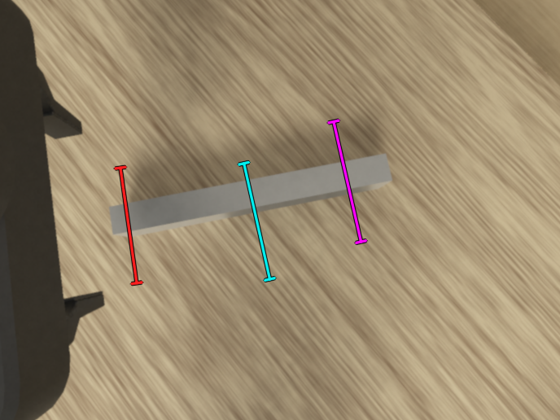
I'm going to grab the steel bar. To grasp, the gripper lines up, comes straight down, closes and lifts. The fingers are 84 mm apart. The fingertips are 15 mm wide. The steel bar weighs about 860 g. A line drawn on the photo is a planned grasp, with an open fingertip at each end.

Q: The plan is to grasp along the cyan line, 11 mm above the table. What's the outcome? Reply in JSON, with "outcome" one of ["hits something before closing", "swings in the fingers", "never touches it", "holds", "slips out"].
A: {"outcome": "holds"}
